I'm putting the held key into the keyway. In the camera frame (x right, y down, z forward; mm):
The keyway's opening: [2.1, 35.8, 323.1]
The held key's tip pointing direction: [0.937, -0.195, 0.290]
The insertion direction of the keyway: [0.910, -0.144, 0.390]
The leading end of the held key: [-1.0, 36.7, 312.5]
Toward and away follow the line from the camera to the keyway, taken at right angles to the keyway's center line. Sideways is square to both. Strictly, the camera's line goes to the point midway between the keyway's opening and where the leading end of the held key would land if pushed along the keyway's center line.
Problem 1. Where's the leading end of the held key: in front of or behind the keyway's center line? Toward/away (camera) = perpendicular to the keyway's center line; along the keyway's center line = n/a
in front
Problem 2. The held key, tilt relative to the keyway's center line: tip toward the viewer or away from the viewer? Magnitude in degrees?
6° toward
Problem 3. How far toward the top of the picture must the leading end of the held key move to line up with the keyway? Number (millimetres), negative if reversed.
1.4
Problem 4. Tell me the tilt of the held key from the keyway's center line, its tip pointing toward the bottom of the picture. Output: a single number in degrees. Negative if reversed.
-2
